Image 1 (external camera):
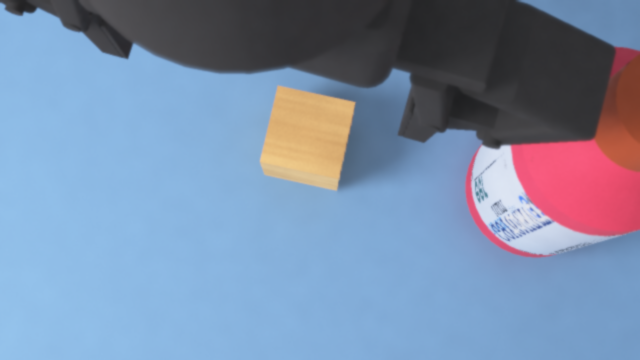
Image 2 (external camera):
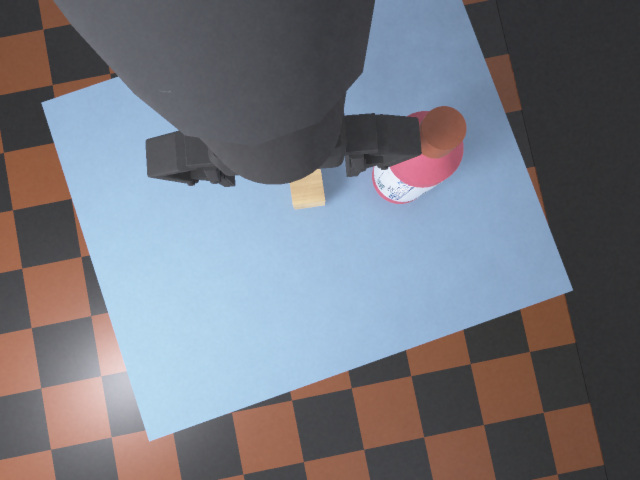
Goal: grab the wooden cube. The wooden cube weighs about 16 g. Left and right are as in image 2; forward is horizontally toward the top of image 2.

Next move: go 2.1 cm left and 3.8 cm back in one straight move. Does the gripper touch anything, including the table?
No.
